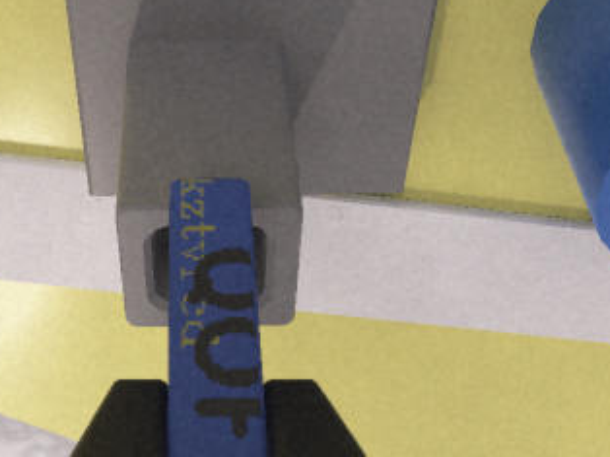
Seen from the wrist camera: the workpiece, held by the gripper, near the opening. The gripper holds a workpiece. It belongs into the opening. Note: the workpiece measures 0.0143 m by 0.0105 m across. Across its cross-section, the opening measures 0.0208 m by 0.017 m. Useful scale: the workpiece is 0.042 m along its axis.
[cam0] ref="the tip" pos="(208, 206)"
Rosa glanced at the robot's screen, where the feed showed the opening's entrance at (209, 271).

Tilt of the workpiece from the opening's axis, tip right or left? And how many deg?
0°
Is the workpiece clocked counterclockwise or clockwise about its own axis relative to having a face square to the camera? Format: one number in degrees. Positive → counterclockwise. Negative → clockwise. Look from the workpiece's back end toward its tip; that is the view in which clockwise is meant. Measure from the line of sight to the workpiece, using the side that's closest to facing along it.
-2
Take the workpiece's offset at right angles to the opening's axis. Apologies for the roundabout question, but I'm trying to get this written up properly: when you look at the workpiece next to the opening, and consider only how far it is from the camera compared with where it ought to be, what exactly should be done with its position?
Move it farther from the camera
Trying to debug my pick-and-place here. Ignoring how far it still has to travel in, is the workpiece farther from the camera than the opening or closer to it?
Closer
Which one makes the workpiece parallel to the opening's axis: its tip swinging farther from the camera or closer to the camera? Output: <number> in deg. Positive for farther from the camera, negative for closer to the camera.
+2
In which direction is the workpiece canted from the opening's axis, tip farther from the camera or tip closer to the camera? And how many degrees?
Closer, 2°
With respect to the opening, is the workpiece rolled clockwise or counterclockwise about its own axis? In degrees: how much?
Clockwise, 1°
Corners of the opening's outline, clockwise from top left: (149, 229), (268, 228), (264, 310), (155, 310)
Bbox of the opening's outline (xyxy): [149, 228, 268, 310]
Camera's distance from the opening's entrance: 15.2 cm
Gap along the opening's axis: 2 mm
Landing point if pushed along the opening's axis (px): (208, 192)
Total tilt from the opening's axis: 2°
